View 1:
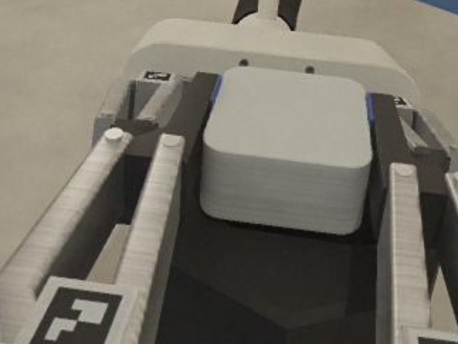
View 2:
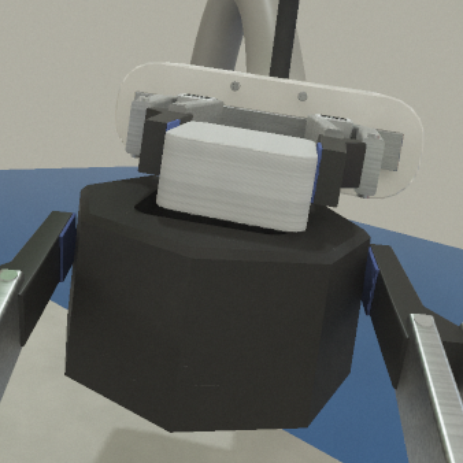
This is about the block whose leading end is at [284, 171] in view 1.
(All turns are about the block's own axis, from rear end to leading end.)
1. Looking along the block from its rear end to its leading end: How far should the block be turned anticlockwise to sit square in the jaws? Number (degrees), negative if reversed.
0
